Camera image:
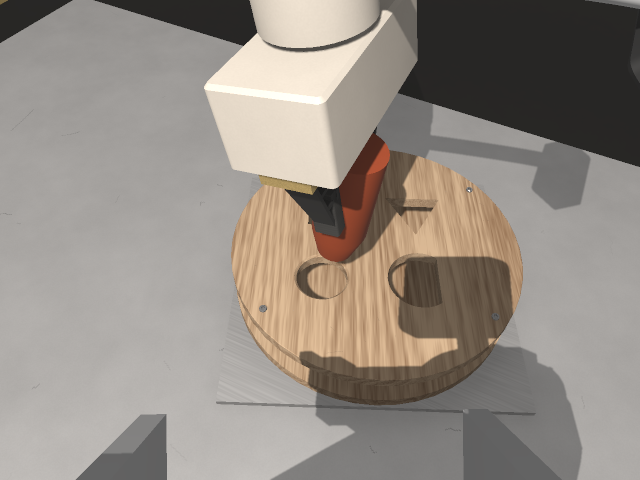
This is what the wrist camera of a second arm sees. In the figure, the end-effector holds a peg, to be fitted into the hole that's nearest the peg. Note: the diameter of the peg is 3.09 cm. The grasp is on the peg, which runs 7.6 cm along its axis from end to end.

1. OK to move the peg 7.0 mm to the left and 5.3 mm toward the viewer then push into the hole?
Not yet. Swing the peg's rear end 5.7° to the left, pivoting on its tip. Then make that move, and slide it straight in.
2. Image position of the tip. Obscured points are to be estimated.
(335, 246)
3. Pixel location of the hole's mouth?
(321, 275)
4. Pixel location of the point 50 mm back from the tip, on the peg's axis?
(348, 188)
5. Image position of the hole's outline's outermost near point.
(320, 297)
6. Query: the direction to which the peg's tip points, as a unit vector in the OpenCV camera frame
[-0.11, 0.59, 0.80]
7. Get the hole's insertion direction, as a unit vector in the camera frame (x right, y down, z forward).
[-0.01, 0.62, 0.78]
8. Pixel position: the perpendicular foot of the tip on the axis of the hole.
(322, 253)
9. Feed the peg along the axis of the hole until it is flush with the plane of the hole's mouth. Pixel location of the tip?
(333, 269)
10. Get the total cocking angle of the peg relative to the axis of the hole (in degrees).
6.0°
